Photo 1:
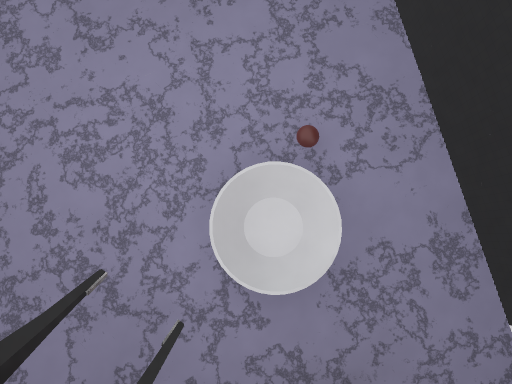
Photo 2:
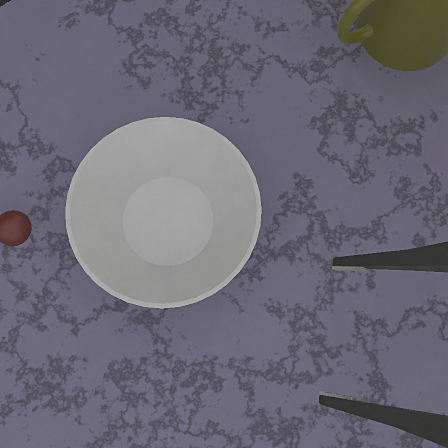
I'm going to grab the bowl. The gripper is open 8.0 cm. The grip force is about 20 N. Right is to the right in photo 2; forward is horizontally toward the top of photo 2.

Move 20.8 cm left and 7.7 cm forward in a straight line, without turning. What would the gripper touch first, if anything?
Nothing
